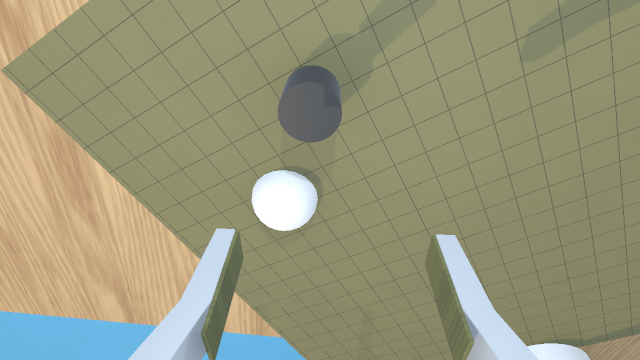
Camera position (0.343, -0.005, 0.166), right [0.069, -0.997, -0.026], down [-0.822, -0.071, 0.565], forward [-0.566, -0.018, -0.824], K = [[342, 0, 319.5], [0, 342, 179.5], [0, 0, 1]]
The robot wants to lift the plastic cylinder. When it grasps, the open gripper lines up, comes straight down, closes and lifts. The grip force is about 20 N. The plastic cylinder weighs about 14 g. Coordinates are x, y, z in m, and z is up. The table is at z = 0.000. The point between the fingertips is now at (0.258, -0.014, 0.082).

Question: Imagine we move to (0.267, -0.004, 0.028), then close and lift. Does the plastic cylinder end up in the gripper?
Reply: No.

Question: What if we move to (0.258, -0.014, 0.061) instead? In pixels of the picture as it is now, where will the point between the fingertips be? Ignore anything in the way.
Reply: (333, 208)

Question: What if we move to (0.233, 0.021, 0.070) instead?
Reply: (243, 262)
